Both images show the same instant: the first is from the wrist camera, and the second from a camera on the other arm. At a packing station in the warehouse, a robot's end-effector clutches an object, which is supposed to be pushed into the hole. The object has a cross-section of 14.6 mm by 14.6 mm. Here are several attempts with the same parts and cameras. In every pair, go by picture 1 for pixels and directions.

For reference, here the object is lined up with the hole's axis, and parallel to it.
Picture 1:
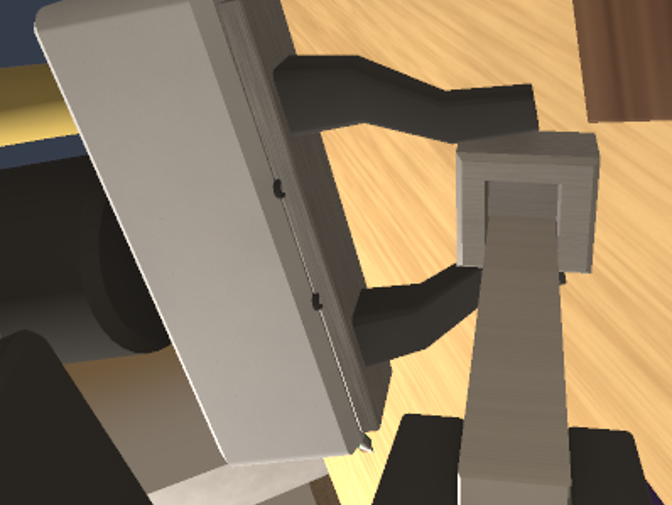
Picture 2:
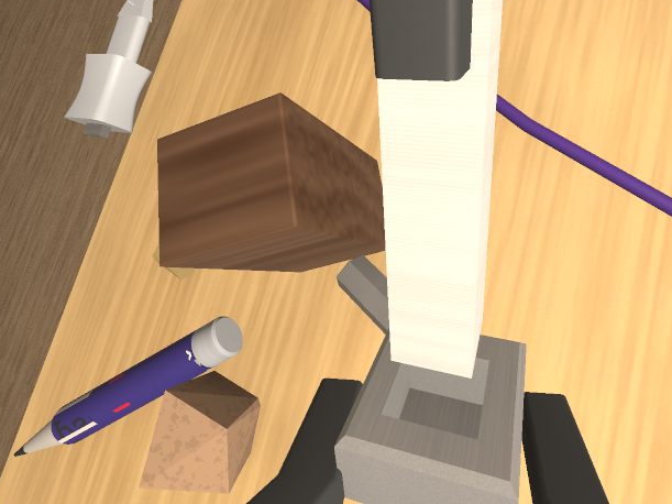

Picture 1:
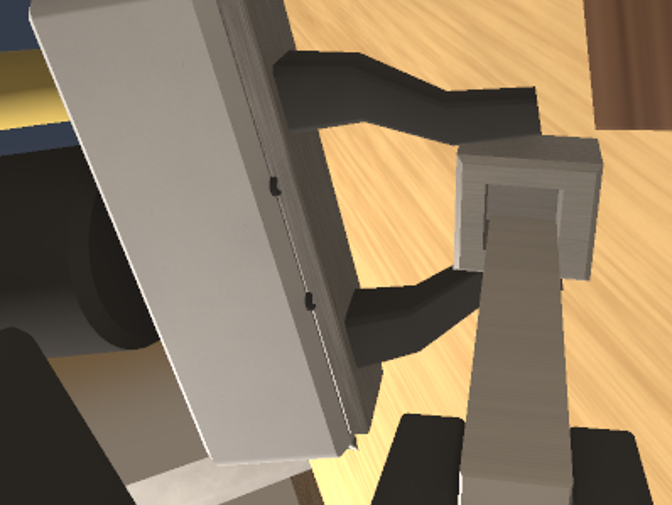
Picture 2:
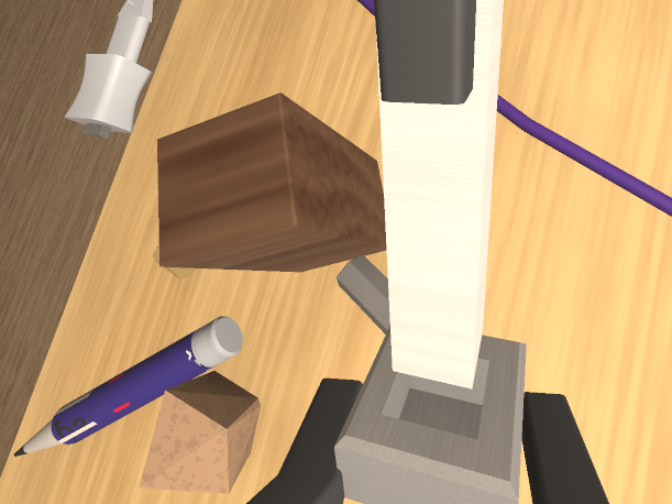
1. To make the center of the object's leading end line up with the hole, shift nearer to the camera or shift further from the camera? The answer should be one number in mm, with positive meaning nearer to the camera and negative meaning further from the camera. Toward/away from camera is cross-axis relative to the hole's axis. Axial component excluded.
+0.2

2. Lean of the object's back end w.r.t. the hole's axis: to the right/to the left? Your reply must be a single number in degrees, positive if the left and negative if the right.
0

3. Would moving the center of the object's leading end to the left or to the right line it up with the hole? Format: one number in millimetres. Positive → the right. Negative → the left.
0.0

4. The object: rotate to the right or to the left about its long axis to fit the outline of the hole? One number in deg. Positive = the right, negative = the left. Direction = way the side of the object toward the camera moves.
0

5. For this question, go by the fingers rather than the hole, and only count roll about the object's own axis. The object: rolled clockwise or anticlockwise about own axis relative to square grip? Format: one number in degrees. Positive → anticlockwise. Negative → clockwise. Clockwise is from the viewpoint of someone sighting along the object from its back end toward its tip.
-2
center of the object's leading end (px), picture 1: [521, 243]
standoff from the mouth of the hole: 9.5 mm

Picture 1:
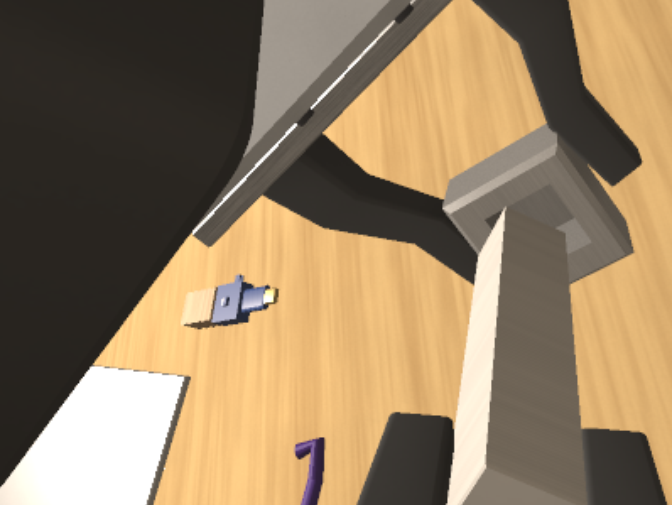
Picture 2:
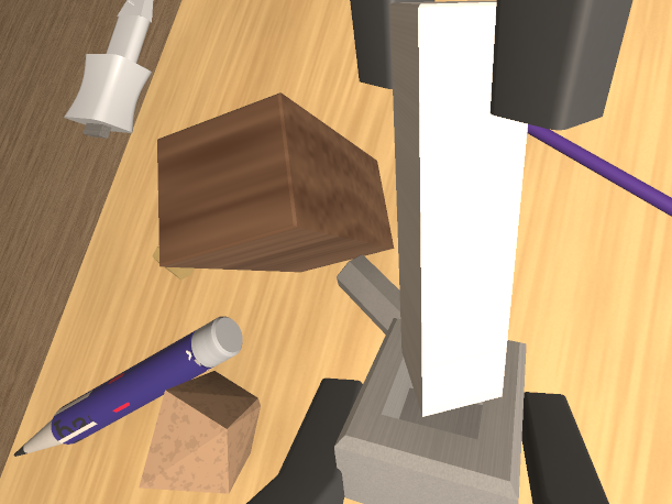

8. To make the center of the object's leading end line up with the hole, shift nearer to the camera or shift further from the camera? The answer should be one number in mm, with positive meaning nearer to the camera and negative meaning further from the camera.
-1.2

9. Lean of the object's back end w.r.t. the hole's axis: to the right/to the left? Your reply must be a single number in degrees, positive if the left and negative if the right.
0

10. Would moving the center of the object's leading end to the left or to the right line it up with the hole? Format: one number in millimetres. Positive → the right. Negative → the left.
+3.8

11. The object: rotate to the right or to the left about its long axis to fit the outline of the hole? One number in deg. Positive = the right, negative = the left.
+31

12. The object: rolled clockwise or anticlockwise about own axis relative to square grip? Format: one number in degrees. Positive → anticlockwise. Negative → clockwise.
-24
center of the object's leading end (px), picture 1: [521, 243]
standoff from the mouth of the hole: 7.4 mm

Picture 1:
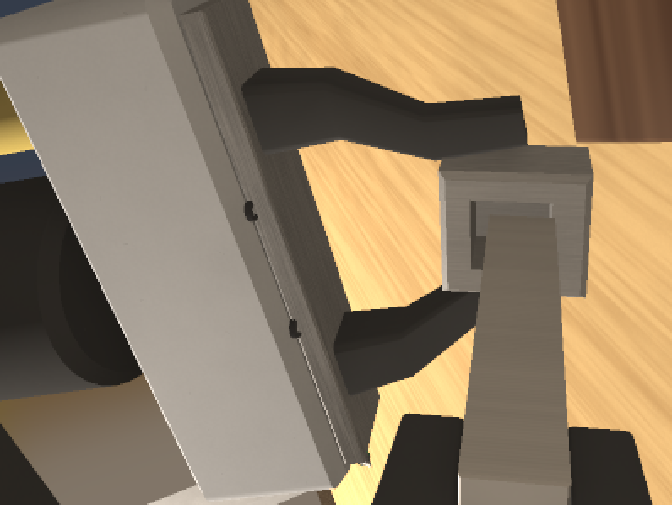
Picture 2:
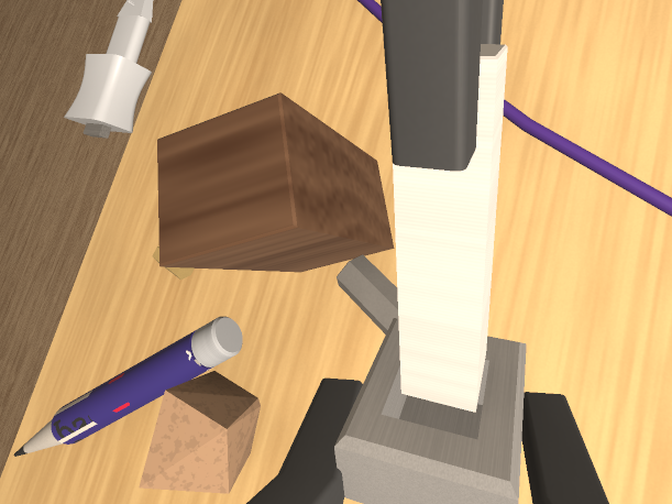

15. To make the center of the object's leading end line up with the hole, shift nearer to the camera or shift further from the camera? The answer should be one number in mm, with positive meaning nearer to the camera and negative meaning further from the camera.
+0.9

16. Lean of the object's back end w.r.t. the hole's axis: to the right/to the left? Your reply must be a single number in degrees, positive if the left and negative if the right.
0

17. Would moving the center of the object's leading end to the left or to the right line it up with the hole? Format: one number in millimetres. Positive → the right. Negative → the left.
-2.5

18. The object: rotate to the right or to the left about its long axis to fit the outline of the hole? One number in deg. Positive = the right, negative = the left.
-1

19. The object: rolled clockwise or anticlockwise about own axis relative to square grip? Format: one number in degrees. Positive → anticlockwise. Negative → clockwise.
0
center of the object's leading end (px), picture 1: [521, 243]
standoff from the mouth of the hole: 0.9 mm

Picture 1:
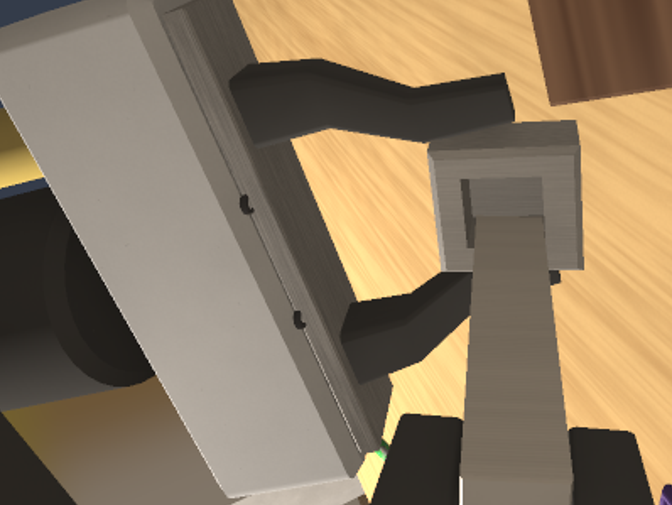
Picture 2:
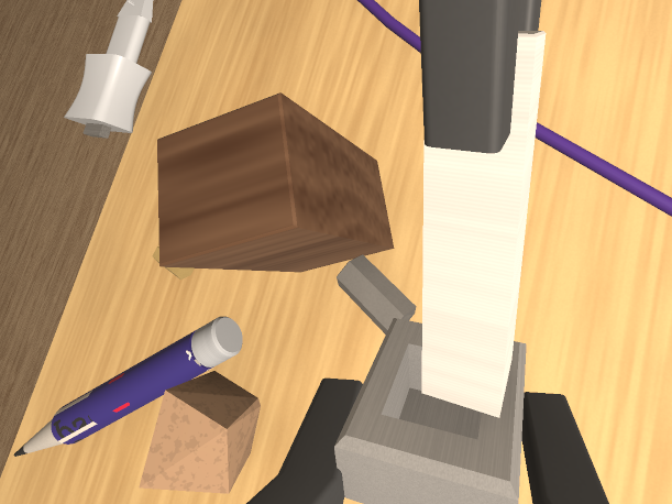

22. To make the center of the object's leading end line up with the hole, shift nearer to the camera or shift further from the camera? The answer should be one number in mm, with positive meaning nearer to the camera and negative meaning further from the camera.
+5.7

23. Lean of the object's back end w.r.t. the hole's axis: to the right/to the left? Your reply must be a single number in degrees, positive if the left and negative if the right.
-3

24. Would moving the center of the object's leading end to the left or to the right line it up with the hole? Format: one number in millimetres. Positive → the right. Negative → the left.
-1.6

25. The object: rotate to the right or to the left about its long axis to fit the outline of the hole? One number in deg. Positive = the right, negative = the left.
-5

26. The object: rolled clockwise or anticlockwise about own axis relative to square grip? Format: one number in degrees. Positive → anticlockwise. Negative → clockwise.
0
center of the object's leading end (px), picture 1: [508, 243]
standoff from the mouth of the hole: 3.3 mm
